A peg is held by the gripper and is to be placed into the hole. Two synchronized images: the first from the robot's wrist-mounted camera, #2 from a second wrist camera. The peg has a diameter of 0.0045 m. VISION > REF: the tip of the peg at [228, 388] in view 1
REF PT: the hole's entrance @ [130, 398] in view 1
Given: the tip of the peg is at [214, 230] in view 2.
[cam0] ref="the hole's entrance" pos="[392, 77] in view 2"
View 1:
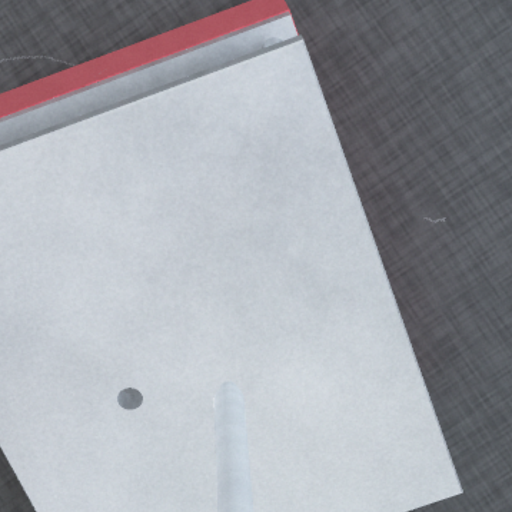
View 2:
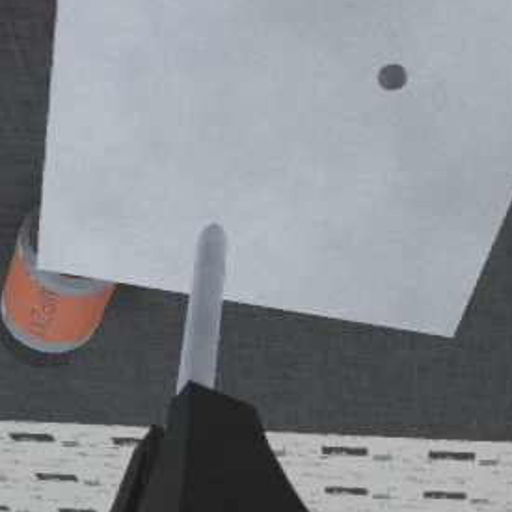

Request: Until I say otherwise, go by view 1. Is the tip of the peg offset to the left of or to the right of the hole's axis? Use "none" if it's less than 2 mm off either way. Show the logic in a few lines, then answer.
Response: Tip at [228, 388], hole at [130, 398]
Gap along the axis ≈ 30.3 mm
Pushed straight in, it lands at [226, 294]
Its miss has a component of 87.1 px to the right
Scale that way ≈ 5.23 px/mm
Offset = 87.1 / 5.23 = 16.7 mm
Answer: right
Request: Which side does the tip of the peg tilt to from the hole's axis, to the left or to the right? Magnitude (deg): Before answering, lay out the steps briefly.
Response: Tip at [228, 388]
20 mm back along its center line: [233, 480]
If it were straight, that would be at [230, 477]
The difference has a component of 3.8 px to the right
At about 7.59 px/mm, that's 3.8 / 7.59 = 0.5 mm
Its rear end leans asin(0.5 / 20) = 1° that way, so its tip points to the left
Answer: left, 1°
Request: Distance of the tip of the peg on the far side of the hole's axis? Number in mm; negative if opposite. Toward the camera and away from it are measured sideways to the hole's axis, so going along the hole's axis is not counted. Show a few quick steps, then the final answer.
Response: View 1: tip at [228, 388], hole at [130, 398]
View 2: tip at [214, 230], hole at [392, 77]
Let g be the gap along the axis, d the offset away from view 1's camera, and s the offset to the right in view 1
s ≈ 16.6 mm
In view 1 it looks -3.4 mm out along the axis: 0.57 g + 0.82 d - 0.07 s = -3.4
In view 2 it looks 18.9 mm out along the axis: 0.51 g - 0.59 d - 0.63 s = 18.9
Solving: g = 30.2 mm, d = -23.7 mm
Answer: -23.7
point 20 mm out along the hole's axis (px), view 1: [118, 468]
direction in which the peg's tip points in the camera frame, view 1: [-0.08, -0.32, 0.94]
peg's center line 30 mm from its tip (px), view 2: [197, 369]
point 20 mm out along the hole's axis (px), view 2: [400, 145]
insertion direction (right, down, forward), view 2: [0.00, -0.66, 0.75]
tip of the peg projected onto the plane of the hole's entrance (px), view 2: [225, 120]
